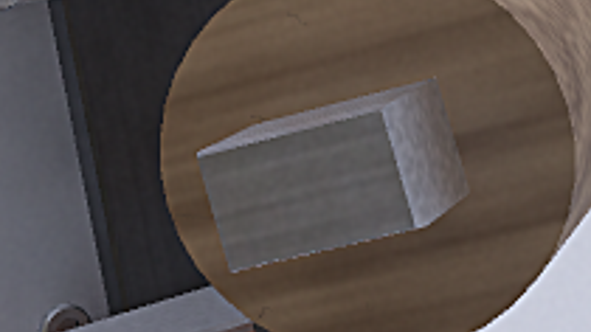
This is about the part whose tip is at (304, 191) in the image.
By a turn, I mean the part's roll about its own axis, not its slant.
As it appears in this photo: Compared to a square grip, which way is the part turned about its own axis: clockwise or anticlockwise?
anticlockwise
